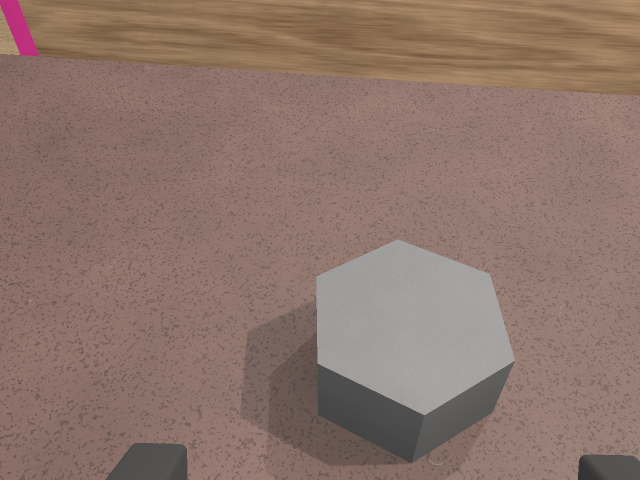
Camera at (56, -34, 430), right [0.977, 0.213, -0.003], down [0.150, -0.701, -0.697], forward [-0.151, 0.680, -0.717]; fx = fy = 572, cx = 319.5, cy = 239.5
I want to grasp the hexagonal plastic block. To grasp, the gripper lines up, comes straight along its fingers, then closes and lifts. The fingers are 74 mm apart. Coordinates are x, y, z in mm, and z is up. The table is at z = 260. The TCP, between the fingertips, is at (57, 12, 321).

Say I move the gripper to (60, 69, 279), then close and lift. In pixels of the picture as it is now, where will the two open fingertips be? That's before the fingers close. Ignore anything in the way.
(286, 346) and (525, 352)

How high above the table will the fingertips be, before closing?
19 mm

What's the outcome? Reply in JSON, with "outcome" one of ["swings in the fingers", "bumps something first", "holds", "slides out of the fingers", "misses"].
{"outcome": "holds"}
